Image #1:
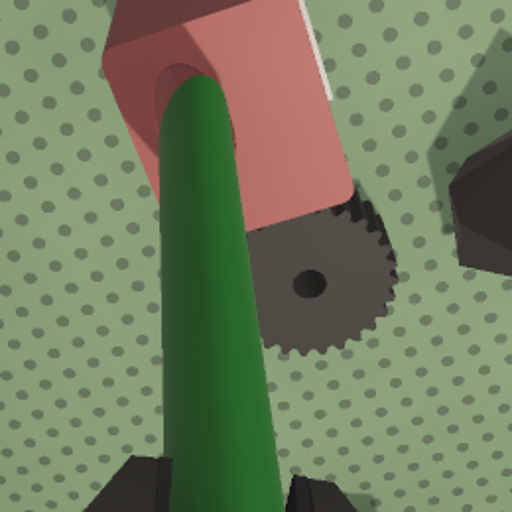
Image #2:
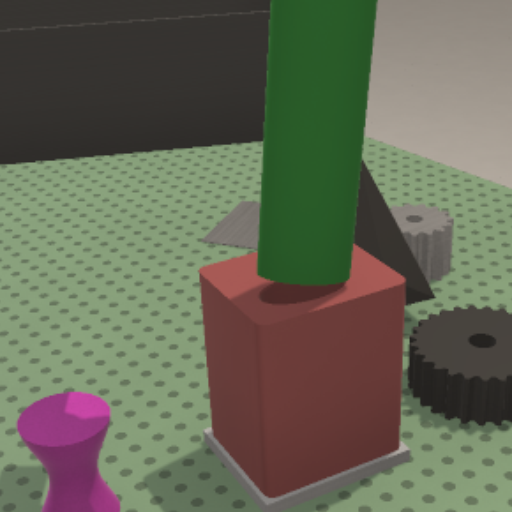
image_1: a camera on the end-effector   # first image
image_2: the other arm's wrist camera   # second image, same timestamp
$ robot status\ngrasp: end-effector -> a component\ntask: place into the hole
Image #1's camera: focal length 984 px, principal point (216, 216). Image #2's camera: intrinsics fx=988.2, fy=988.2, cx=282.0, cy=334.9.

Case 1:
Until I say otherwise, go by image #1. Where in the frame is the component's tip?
(193, 133)
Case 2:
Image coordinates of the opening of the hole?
(194, 125)
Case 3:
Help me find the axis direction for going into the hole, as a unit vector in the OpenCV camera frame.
[-0.01, -0.48, 0.88]
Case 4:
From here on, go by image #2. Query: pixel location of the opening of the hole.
(303, 287)
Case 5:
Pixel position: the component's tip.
(303, 274)
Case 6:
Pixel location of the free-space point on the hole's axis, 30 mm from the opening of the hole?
(301, 188)
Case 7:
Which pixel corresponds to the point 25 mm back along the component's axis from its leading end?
(309, 189)
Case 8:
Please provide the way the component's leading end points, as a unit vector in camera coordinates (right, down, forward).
[-0.06, 0.89, 0.46]
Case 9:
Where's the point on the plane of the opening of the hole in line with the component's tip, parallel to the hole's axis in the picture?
(303, 287)
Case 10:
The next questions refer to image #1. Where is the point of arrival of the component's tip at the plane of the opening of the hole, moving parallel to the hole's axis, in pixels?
(193, 125)
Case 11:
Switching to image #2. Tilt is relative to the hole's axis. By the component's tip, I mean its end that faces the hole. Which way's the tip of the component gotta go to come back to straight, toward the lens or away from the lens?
Away
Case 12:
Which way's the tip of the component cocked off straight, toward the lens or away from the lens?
Toward
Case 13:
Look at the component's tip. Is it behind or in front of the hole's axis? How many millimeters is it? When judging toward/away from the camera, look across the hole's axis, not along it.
In front, 0.1 mm
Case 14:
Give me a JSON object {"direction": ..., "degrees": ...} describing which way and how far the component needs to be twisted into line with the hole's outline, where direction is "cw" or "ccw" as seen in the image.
{"direction": "ccw", "degrees": 27.8}
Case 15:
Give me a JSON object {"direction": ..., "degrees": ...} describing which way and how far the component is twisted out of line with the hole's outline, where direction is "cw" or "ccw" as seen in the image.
{"direction": "cw", "degrees": 27.8}
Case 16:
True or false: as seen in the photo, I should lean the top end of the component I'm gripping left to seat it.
True
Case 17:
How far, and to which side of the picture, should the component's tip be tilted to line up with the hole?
5.2° to the right
